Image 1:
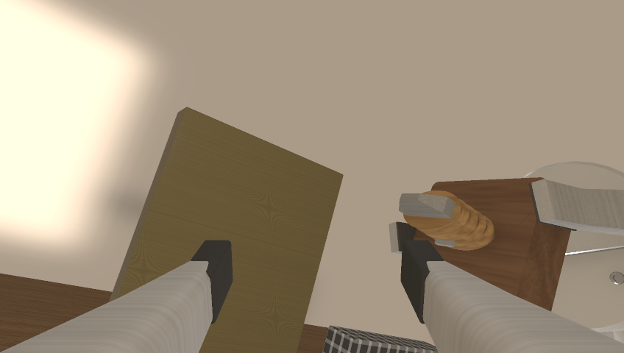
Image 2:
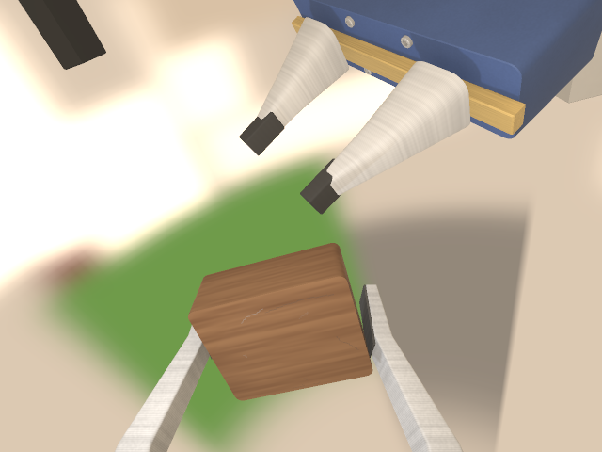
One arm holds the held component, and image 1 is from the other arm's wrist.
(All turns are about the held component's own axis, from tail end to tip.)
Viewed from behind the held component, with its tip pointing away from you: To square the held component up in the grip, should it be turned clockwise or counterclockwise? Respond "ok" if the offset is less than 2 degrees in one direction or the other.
clockwise
